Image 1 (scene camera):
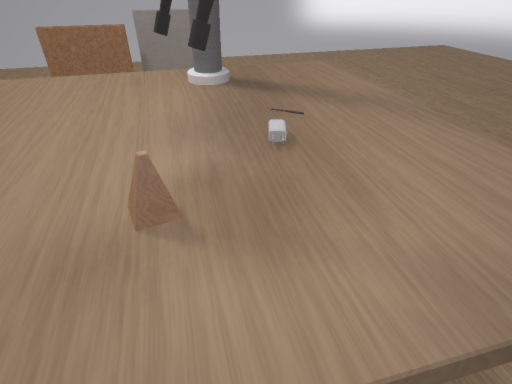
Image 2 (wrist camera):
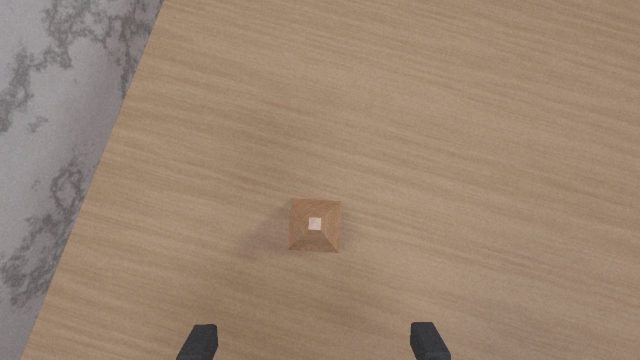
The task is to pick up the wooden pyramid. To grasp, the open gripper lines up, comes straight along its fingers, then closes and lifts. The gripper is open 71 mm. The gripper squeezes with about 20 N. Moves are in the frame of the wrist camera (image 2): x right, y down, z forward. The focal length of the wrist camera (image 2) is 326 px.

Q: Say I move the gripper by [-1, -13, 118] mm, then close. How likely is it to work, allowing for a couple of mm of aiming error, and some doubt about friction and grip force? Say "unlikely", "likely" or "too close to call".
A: likely

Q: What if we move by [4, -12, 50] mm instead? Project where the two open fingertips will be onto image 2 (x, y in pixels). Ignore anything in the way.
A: [256, 267] and [391, 266]

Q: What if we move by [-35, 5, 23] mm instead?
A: [155, 322] and [317, 320]

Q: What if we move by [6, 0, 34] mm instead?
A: [254, 301] and [403, 299]

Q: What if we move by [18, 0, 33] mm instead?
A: [278, 302] and [429, 300]

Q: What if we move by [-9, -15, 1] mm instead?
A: [193, 293] and [384, 291]

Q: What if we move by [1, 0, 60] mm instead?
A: [253, 283] and [381, 282]
